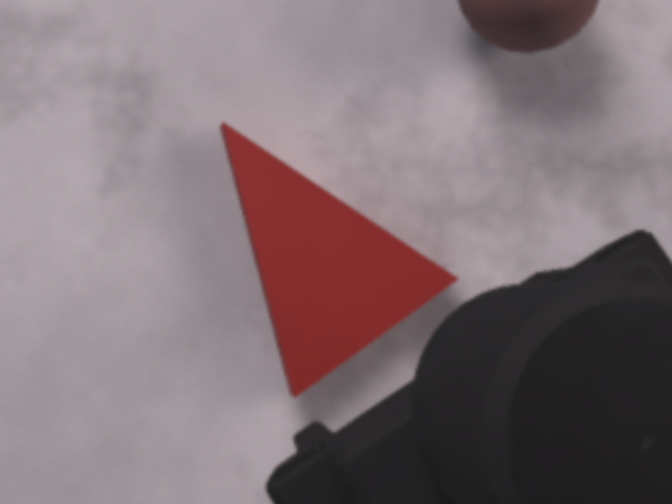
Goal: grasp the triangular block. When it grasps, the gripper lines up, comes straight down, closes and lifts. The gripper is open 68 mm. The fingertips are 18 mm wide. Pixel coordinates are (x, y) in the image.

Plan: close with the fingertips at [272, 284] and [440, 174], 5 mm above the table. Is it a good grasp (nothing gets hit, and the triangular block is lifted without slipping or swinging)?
No.
